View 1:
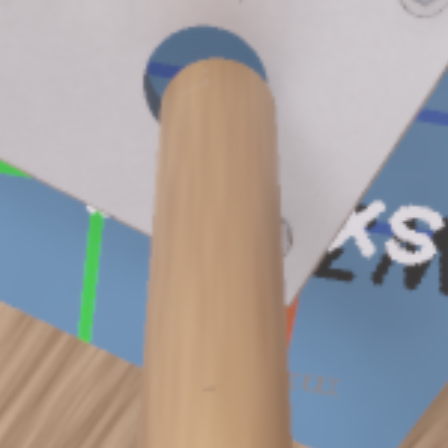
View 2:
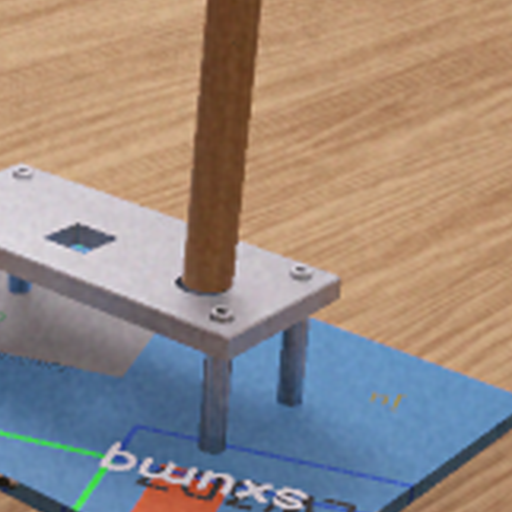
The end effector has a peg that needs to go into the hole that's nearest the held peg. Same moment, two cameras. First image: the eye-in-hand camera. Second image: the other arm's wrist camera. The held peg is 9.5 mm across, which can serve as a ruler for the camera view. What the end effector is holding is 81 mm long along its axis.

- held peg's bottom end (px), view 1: [218, 115]
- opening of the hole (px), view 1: [205, 87]
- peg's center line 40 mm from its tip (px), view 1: [215, 391]
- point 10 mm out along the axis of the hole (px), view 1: [202, 142]
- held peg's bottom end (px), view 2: [207, 281]
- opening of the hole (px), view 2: [202, 284]
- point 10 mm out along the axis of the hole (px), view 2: [206, 234]
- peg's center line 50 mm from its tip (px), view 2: [232, 19]
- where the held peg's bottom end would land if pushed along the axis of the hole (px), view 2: [207, 288]
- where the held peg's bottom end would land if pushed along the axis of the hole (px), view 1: [218, 107]
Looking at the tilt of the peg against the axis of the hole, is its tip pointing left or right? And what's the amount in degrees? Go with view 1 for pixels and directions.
left, 1°
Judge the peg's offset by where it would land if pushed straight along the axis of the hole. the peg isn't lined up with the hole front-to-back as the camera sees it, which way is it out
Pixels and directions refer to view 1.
back, away from the camera
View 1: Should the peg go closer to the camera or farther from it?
Closer
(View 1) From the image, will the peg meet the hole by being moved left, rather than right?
Yes
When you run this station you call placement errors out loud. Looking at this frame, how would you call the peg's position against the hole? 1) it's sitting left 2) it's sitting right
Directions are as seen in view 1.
2
